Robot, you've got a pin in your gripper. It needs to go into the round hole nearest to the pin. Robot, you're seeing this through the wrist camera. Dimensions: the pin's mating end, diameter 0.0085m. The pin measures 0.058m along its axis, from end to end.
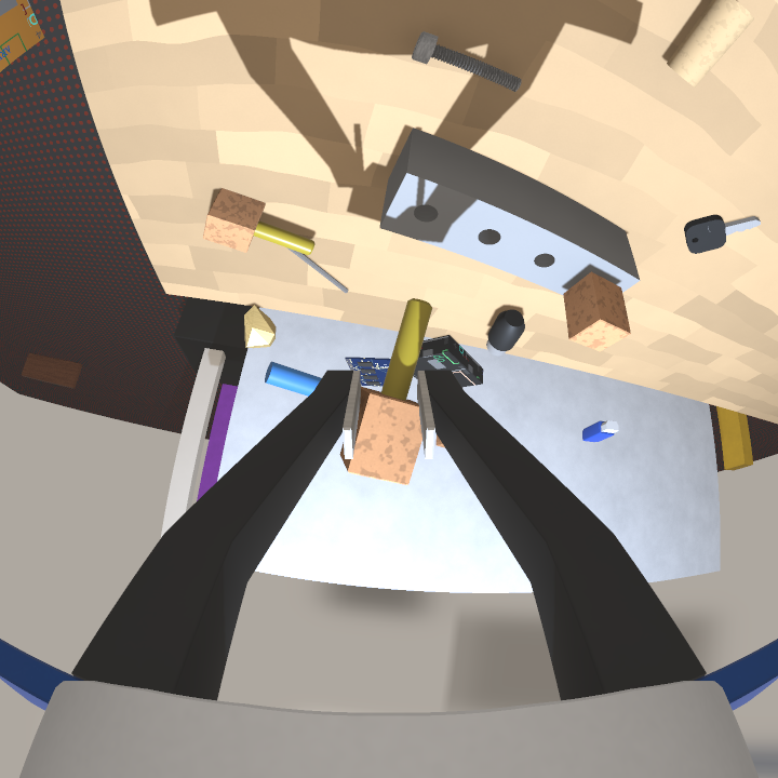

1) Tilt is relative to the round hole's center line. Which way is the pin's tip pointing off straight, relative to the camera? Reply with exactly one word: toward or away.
toward
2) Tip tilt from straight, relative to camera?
22.9° toward the camera.
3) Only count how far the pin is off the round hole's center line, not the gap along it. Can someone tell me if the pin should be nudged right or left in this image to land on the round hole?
It should be nudged left.
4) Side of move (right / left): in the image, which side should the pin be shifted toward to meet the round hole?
Left
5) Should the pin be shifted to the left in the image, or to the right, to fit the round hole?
It should be shifted to the left.
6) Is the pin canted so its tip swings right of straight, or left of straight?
Right
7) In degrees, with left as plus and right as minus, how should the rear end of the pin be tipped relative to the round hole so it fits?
-11.0°
